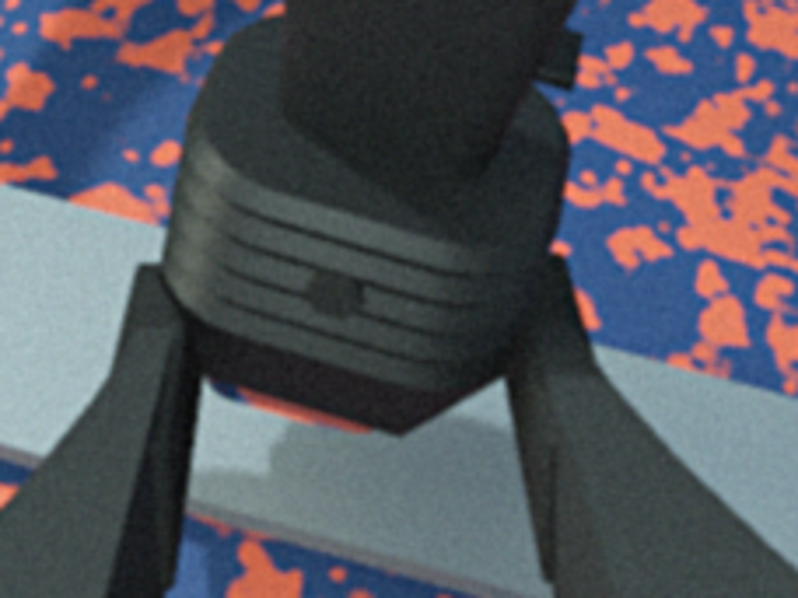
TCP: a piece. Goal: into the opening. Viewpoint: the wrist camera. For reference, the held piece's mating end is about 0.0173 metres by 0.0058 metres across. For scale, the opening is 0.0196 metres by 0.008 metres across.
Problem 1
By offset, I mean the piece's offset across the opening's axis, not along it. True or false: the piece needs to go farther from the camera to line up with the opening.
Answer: True
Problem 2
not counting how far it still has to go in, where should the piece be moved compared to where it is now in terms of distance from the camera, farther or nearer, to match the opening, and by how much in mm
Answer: farther, 6.7 mm
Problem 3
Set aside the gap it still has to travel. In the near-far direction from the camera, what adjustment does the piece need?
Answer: Move it farther from the camera.
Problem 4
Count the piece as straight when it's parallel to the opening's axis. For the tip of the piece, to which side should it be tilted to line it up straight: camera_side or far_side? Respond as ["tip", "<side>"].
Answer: ["tip", "far_side"]
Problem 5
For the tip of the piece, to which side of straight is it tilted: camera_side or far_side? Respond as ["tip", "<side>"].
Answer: ["tip", "camera_side"]
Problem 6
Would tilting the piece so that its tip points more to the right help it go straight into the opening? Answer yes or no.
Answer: yes
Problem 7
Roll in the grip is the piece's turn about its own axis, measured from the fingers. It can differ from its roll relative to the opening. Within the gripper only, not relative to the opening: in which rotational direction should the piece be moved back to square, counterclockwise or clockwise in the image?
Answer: Counterclockwise
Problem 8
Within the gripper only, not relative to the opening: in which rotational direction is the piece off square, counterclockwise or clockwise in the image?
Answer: Clockwise
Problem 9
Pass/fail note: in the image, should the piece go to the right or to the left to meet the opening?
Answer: To the left
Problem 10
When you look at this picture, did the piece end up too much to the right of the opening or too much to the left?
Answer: right
